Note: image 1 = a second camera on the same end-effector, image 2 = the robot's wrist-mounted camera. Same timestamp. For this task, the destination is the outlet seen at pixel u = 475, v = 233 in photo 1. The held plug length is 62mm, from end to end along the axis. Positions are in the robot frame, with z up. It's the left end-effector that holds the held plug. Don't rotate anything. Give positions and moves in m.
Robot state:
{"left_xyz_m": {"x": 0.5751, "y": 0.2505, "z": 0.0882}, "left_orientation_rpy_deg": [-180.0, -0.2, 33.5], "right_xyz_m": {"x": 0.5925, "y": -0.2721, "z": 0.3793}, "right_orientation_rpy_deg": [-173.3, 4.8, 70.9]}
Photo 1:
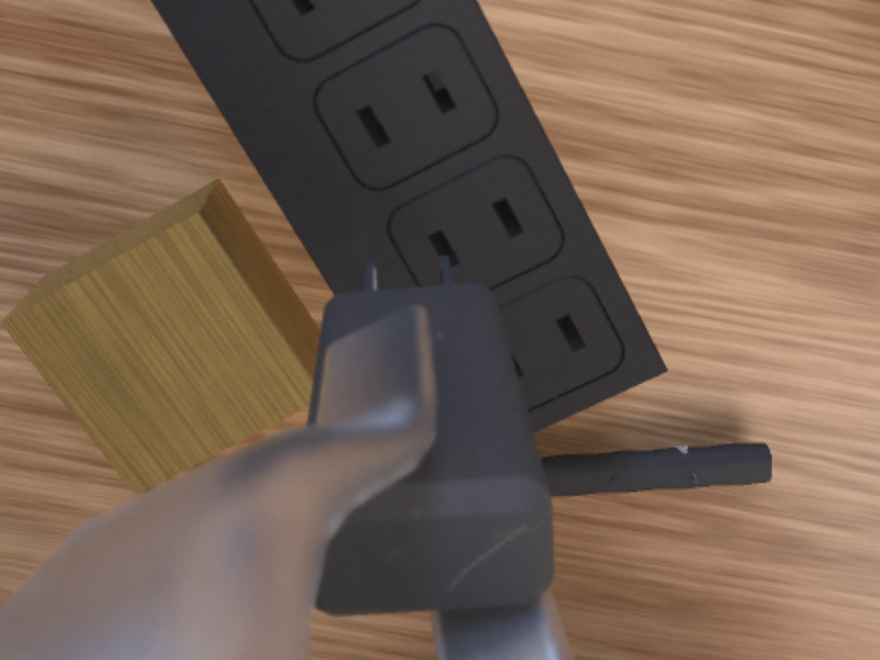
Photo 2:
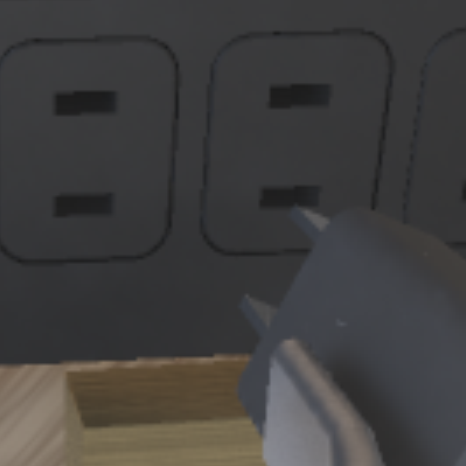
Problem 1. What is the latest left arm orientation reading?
[-180.0, -0.2, 33.5]
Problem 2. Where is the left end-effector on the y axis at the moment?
0.2505
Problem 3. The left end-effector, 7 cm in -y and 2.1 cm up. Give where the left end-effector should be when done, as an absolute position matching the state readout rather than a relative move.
{"x": 0.5751, "y": 0.1805, "z": 0.1092}
